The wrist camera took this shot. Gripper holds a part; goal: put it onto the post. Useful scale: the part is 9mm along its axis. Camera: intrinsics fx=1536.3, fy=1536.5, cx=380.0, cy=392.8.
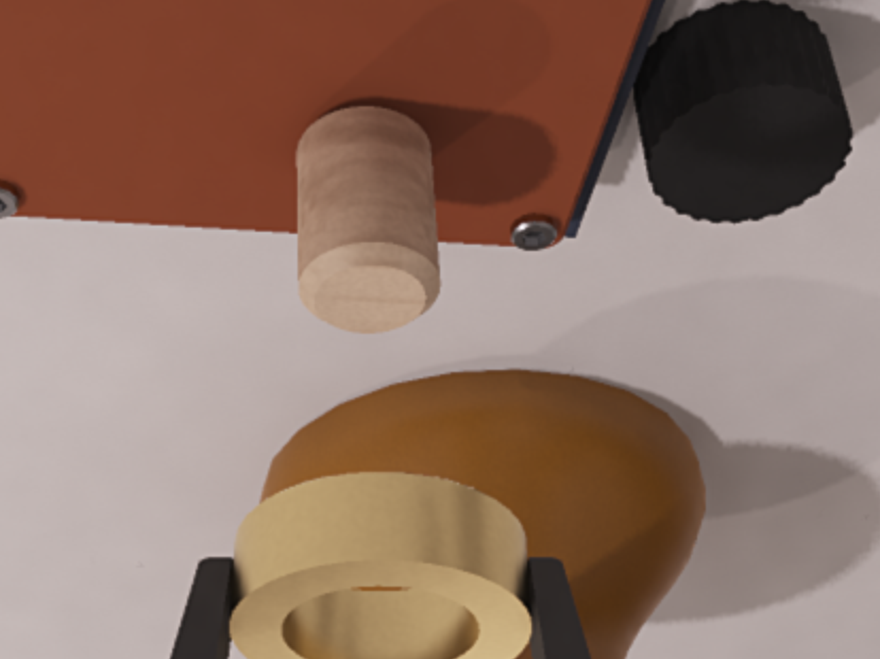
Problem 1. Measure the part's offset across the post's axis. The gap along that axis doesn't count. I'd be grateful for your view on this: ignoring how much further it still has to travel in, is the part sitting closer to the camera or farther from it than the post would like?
closer
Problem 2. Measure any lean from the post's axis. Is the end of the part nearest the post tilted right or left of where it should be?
right
